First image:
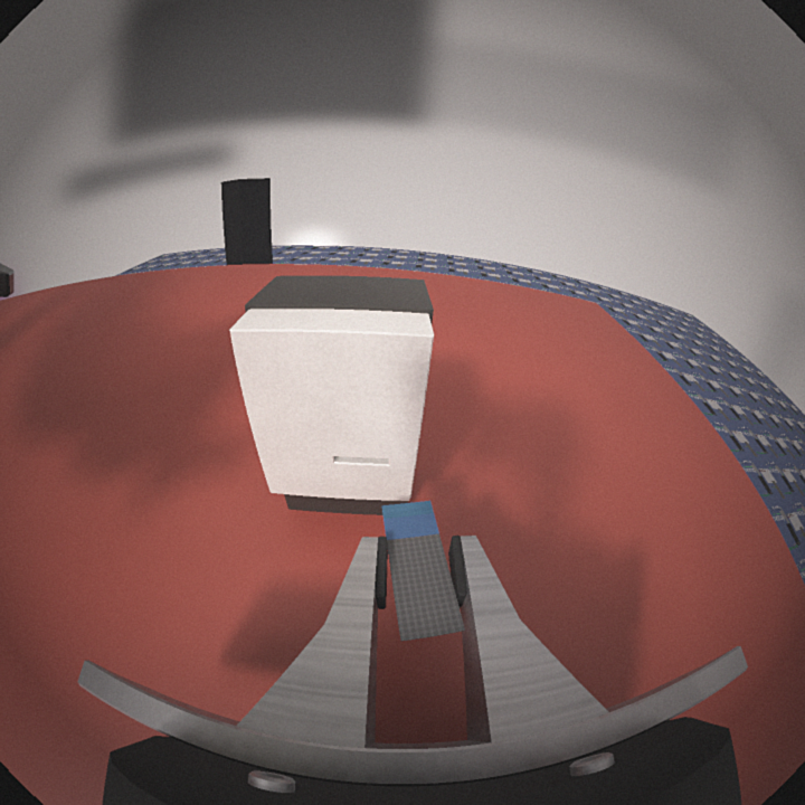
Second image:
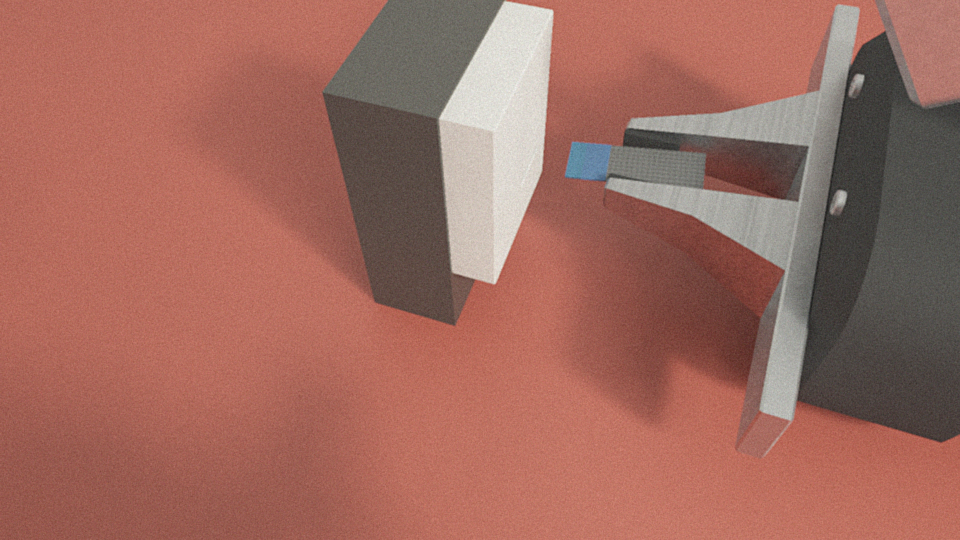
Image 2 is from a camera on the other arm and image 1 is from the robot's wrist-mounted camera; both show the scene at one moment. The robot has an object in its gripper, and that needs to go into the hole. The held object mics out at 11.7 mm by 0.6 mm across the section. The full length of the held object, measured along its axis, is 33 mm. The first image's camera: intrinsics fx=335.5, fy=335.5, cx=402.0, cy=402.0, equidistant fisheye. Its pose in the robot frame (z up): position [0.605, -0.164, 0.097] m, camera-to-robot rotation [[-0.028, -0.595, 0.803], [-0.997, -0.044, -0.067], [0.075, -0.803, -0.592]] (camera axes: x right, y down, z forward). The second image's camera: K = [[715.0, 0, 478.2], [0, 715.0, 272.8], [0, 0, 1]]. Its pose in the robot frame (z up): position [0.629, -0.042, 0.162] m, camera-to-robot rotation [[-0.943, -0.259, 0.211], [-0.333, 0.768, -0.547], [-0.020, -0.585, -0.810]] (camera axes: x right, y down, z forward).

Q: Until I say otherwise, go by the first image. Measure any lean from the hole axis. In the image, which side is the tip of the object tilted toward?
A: Left
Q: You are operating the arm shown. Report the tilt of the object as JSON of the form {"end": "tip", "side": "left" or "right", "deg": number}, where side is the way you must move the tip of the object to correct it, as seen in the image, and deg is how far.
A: {"end": "tip", "side": "right", "deg": 6}
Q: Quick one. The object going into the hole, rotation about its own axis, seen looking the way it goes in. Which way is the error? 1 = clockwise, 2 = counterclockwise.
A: 2
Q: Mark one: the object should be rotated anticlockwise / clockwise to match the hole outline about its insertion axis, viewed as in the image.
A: clockwise
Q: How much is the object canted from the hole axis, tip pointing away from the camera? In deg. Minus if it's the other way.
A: 5
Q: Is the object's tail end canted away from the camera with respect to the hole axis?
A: No
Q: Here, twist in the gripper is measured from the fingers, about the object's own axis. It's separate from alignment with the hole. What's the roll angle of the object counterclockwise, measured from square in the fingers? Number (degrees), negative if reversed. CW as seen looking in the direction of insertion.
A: 0
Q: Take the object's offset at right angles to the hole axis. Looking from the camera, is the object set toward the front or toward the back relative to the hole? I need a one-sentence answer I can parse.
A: It is set toward the back.
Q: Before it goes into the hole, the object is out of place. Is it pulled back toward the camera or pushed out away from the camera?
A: Pushed out
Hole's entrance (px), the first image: (361, 461)
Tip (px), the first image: (406, 504)
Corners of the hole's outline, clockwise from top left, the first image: (333, 457), (389, 459), (388, 465), (334, 462)
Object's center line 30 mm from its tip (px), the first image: (430, 620)
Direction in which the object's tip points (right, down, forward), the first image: [-0.14, -0.53, 0.84]
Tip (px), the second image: (568, 159)
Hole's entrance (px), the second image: (529, 163)
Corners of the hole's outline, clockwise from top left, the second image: (537, 142), (537, 148), (521, 185), (521, 179)
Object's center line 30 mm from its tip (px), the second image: (690, 170)
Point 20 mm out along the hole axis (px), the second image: (611, 183)
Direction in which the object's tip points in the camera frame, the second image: [-0.97, -0.13, 0.22]
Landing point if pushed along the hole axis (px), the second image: (541, 153)
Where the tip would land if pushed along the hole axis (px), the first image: (405, 481)
